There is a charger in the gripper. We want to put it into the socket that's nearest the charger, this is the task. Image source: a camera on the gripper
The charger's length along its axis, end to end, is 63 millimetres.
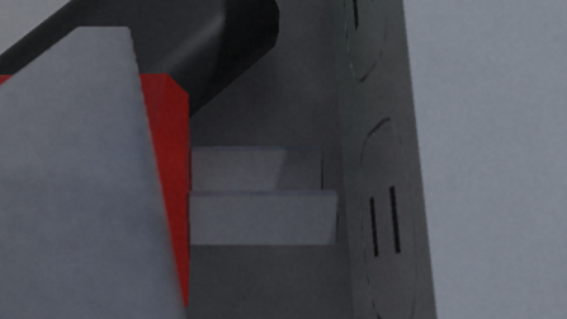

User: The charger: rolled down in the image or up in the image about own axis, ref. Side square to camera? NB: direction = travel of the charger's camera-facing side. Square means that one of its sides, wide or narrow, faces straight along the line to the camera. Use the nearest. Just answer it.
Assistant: Down

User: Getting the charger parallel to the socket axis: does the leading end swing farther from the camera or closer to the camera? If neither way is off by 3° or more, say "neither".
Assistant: neither

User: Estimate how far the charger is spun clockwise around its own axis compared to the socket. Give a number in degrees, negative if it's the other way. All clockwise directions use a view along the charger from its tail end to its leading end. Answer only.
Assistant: 34

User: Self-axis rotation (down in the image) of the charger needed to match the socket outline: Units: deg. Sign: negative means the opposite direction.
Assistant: -34

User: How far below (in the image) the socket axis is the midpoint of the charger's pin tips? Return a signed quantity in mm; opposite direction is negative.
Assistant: -3.8

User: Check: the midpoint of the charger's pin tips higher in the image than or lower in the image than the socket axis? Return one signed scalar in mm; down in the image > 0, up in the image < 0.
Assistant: -3.8
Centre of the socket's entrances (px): (383, 223)
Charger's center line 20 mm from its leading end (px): (173, 192)
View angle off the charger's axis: 82°
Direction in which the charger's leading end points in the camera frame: [1.00, -0.02, -0.05]
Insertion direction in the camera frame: [1.00, -0.02, -0.04]
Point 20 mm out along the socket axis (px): (224, 223)
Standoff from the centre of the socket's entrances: 6.5 mm
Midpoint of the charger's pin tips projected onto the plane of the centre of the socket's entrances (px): (382, 191)
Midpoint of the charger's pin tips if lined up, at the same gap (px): (331, 223)
